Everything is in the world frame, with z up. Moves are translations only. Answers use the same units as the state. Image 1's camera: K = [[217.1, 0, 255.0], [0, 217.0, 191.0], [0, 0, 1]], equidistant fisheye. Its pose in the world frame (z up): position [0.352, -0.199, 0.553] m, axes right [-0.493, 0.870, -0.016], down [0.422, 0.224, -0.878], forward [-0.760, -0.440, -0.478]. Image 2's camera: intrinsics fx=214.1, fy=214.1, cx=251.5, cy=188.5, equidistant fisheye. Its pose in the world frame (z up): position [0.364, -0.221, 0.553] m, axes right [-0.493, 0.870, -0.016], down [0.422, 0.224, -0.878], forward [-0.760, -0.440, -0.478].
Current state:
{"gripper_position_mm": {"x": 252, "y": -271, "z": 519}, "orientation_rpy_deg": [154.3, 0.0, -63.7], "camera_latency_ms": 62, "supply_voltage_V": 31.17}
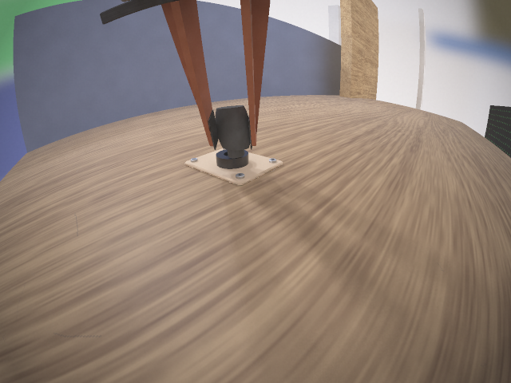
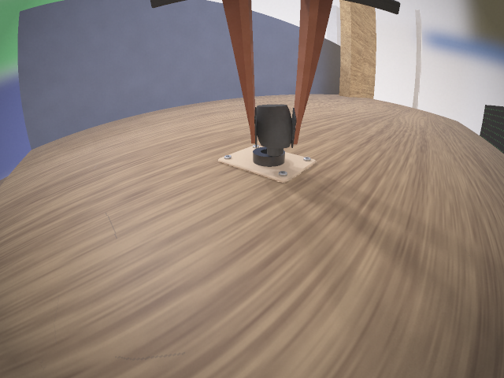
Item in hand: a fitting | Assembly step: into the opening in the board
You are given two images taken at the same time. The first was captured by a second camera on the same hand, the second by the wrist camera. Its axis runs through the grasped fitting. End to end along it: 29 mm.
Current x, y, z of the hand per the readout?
{"x": 252, "y": -271, "z": 519}
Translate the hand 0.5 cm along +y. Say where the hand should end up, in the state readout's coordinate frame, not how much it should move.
{"x": 252, "y": -266, "z": 519}
